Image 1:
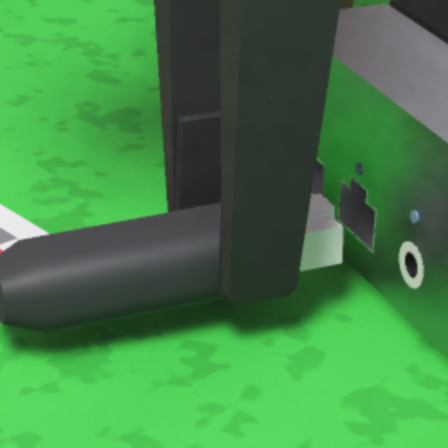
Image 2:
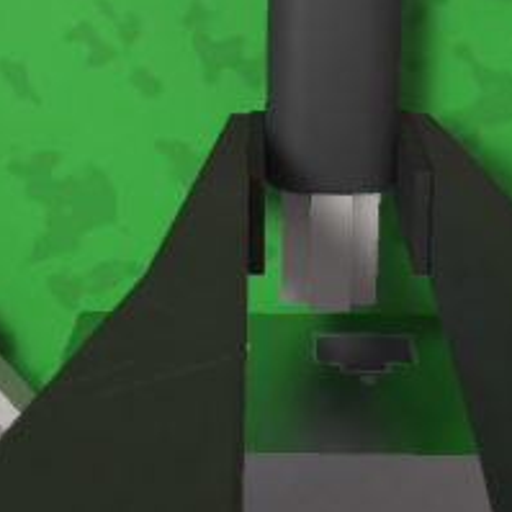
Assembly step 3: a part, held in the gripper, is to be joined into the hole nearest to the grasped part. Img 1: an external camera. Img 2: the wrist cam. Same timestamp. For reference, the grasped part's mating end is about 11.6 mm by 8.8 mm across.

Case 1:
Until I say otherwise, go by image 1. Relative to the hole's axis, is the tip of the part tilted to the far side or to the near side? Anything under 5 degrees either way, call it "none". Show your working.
Tip at [327, 229]
50 mm back along its center line: [35, 285]
If it were straight, that would be at [36, 277]
The difference has a component of 2.5 px to the far side
At about 1.76 px/mm, that's 2.5 / 1.76 = 1.4 mm
Its rear end leans asin(1.4 / 50) = 2° that way, so its tip points to the near side
Final answer: none
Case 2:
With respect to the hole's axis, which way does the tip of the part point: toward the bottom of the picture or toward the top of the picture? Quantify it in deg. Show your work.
Tip at [327, 229]
50 mm back along its center line: [35, 285]
If it were straight, that would be at [36, 277]
The difference has a component of 8.0 px toward the bottom of the picture
At about 6.47 px/mm, that's 8.0 / 6.47 = 1.2 mm
Its rear end leans asin(1.2 / 50) = 1° that way, so its tip points toward the top of the picture
Final answer: Up, 1 degree
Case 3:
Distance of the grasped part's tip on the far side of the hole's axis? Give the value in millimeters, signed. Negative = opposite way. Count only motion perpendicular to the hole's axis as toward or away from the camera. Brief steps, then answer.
Image 1: tip at [327, 229], hole at [356, 215]
Image 2: tip at [326, 293], hole at [364, 348]
Let g be the gap along the axis, d the offset away from image 1's camera, and s the offset downward in image 1
s ≈ 1.6 mm
In image 1 it looks 5.0 mm out along the axis: 0.9 g + 0.44 d = 5.0
In image 2 it looks -4.8 mm across the axis (right is positive): 0.83 d - 0.55 s = -4.8
Solving: g = 7.9 mm, d = -4.7 mm
Final answer: -4.7
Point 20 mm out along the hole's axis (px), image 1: [247, 232]
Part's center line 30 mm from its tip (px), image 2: [332, 60]
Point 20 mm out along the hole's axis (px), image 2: [367, 201]
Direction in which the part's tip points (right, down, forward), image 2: [-0.01, 0.98, 0.22]
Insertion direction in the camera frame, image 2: [0.00, 0.97, 0.25]
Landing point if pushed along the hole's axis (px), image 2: [325, 351]
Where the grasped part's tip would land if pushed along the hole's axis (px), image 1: [370, 222]
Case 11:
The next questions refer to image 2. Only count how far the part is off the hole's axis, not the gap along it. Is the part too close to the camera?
Yes.
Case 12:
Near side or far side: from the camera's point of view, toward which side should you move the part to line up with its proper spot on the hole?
Far side
